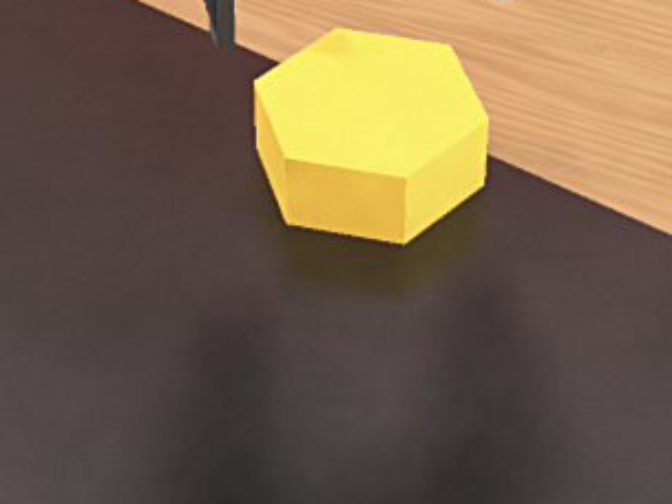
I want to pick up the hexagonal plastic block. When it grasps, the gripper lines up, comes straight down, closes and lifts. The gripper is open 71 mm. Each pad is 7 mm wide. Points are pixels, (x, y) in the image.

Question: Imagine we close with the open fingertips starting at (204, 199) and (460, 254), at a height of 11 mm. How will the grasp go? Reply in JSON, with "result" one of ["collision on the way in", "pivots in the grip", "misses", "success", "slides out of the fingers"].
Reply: {"result": "misses"}
